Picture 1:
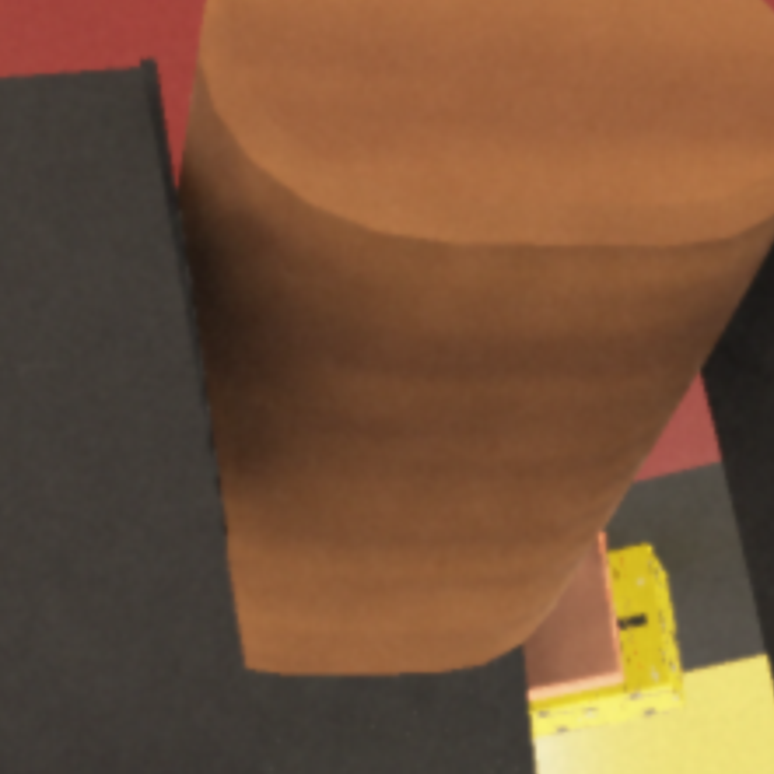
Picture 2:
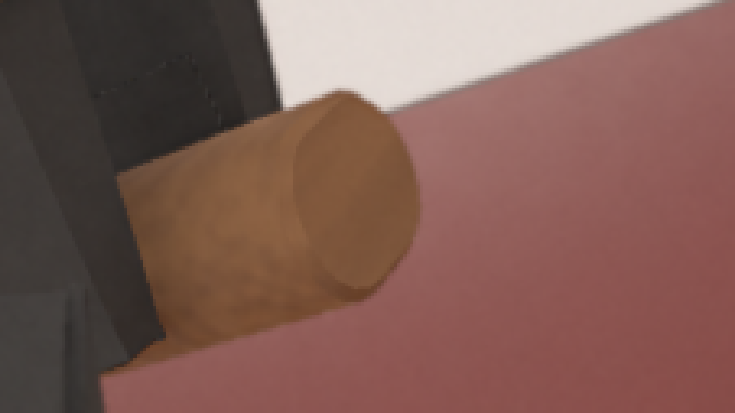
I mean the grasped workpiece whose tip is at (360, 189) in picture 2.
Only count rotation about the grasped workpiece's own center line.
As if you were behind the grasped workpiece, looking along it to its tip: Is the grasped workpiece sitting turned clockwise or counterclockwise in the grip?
Clockwise

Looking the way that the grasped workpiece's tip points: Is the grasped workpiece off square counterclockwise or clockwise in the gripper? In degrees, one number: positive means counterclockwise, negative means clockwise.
-4.9
